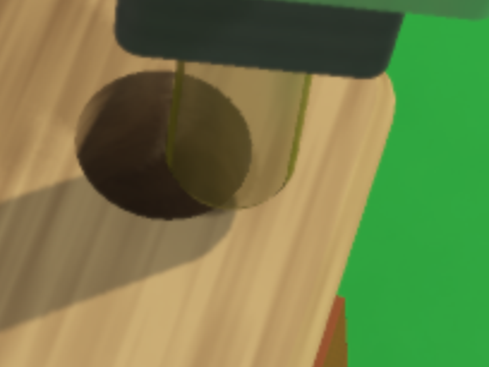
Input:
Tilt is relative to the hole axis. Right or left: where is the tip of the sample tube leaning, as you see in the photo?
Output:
right
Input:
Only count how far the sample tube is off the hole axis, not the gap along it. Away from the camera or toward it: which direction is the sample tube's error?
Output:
Toward the camera.
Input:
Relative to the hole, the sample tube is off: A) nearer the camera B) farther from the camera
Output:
A
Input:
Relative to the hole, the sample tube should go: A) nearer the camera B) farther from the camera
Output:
B
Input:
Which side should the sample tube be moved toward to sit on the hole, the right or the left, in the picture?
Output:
left
